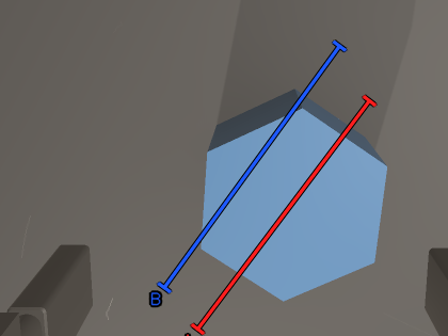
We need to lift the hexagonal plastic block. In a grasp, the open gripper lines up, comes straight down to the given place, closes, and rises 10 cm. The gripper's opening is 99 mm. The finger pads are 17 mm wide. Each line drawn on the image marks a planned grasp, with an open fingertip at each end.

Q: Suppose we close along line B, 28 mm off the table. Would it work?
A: Yes.
